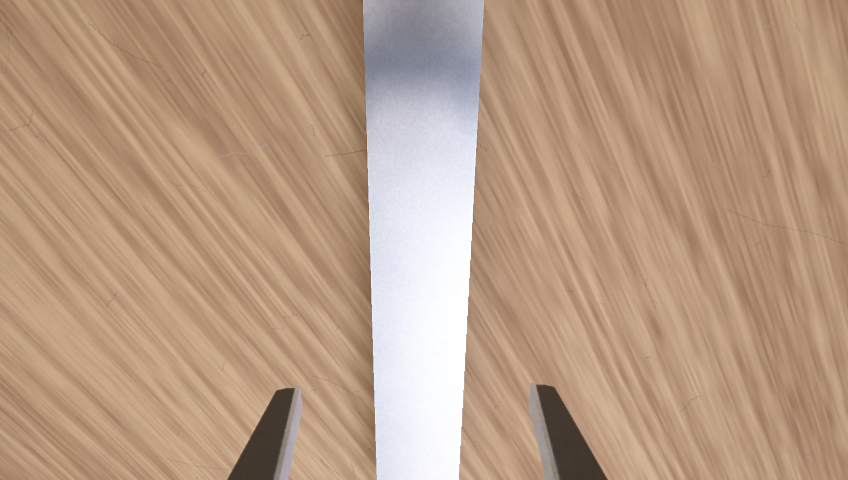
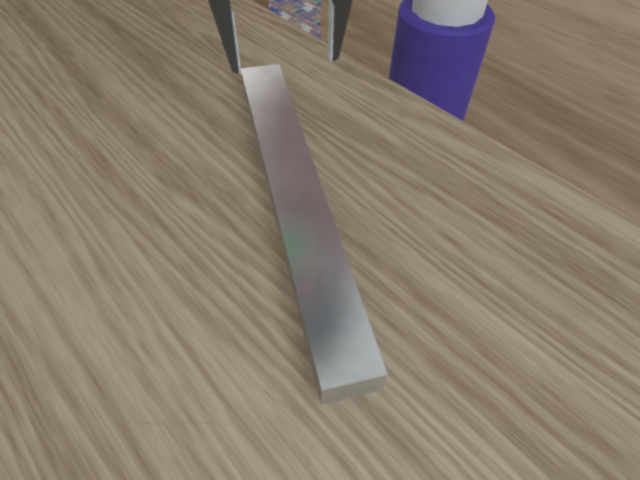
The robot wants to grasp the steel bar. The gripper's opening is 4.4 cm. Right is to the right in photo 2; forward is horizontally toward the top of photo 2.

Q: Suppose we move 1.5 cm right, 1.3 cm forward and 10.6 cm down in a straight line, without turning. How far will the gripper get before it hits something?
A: About 8.1 cm
